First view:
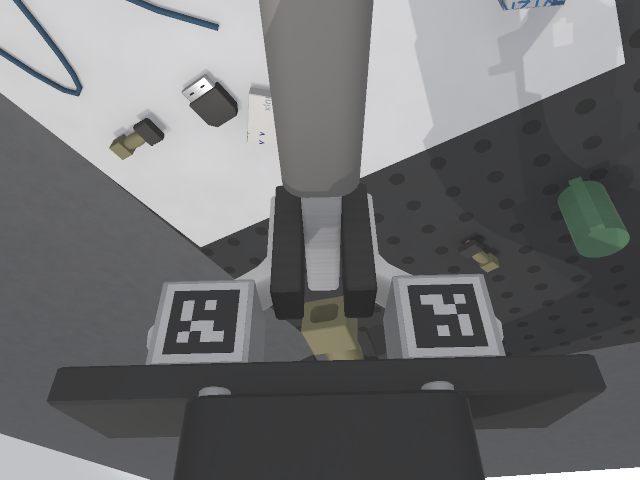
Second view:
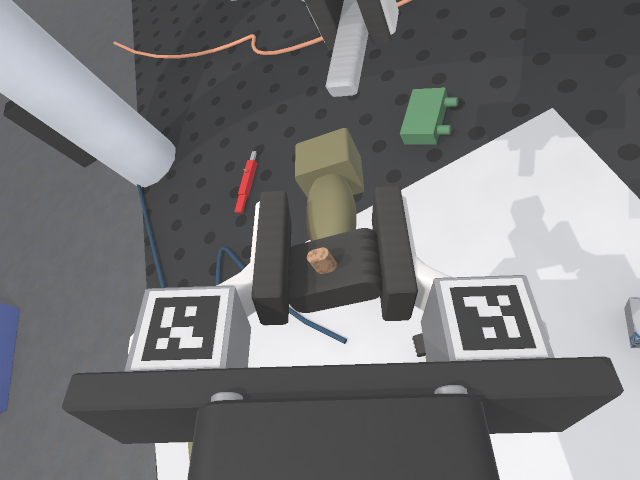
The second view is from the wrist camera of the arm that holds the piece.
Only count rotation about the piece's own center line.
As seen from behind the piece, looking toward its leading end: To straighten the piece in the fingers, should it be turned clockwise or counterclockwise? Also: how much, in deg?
Clockwise, 20°
